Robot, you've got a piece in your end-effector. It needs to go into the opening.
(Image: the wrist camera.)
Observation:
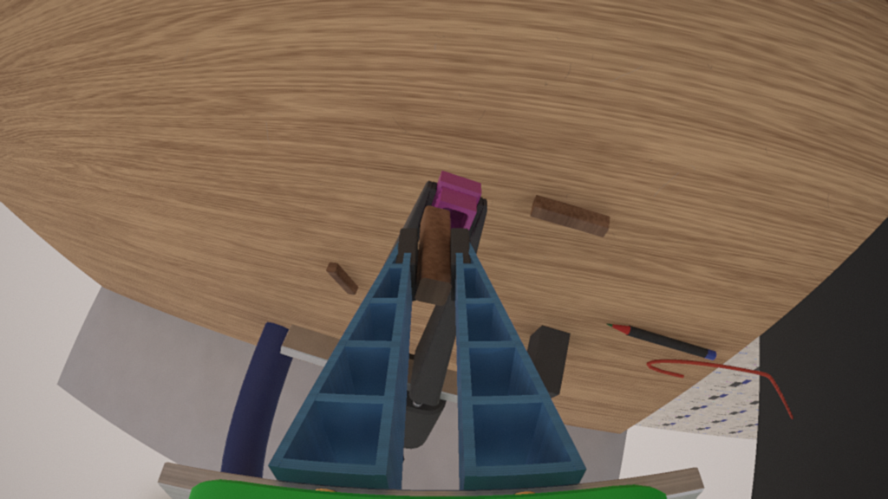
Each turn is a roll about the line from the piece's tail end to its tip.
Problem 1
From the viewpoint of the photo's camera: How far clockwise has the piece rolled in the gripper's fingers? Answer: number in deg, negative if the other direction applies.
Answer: 15.9
